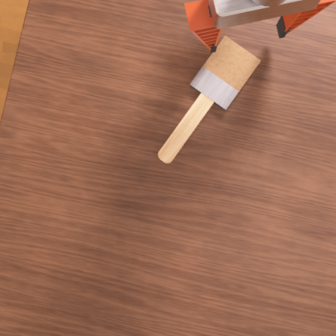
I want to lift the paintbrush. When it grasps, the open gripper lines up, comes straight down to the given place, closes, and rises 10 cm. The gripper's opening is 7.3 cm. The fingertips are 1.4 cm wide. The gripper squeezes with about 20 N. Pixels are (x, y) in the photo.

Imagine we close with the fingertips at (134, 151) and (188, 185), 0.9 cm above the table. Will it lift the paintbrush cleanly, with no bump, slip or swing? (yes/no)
no
